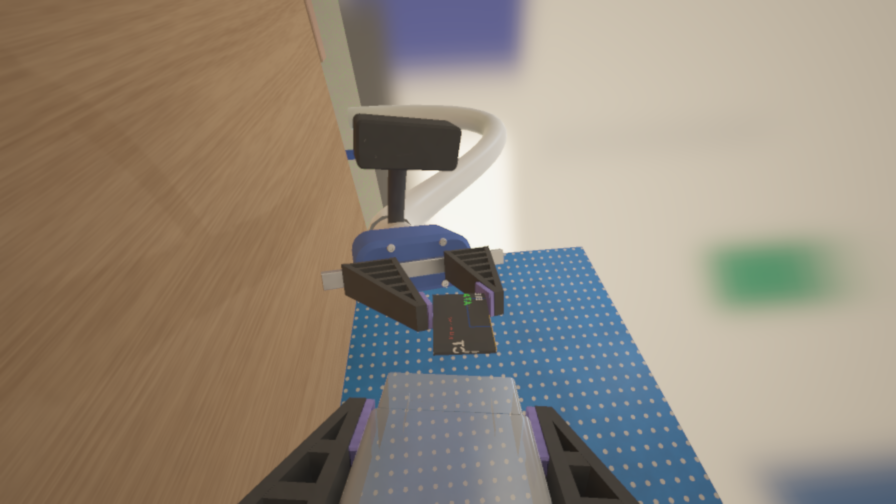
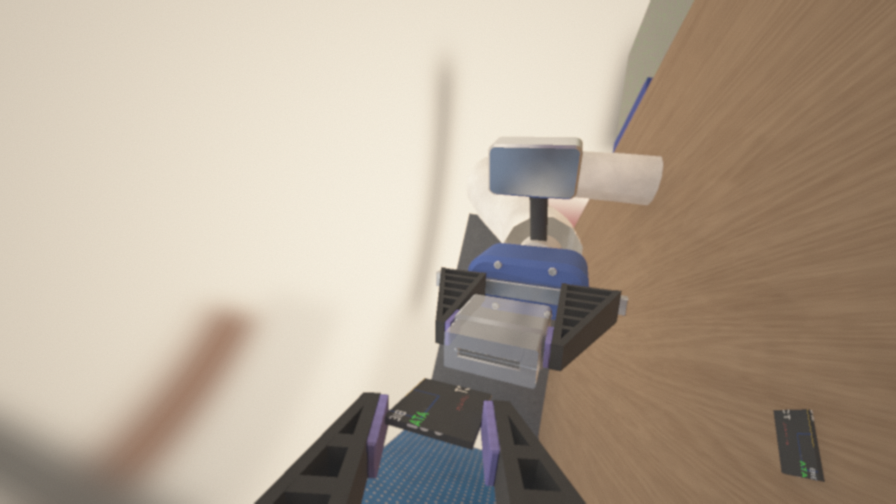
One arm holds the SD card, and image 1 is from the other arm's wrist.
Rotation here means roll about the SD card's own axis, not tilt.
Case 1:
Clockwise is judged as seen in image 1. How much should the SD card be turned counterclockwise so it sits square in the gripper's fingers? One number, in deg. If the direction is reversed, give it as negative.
-4
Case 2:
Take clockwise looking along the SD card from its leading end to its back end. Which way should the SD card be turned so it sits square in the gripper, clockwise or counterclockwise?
clockwise
